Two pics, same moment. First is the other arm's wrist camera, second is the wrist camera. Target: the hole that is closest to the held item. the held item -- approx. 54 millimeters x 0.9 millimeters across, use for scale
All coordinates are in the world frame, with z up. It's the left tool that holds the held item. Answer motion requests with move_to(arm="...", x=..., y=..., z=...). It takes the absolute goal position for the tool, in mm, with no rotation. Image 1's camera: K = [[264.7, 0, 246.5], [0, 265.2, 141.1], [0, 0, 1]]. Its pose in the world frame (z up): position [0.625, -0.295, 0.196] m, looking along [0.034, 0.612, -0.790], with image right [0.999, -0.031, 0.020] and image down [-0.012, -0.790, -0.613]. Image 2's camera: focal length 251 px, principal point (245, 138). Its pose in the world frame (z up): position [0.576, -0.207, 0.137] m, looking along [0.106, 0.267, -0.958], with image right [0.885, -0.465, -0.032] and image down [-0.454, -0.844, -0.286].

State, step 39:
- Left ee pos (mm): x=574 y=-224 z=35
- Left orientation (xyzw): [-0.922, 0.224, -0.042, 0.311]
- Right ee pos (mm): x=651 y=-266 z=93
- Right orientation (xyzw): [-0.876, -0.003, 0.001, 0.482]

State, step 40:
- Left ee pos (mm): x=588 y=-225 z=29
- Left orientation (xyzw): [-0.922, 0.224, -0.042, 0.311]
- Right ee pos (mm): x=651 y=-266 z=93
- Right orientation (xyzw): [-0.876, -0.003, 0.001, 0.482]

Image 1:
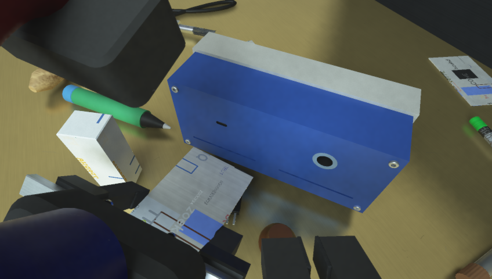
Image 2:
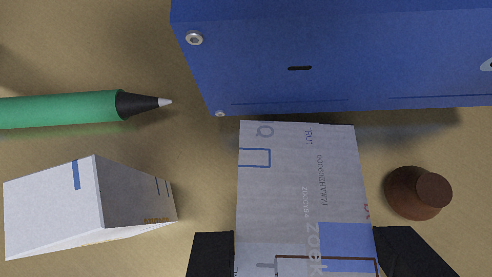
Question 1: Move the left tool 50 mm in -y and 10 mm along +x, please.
move_to(arm="left", x=598, y=-275, z=29)
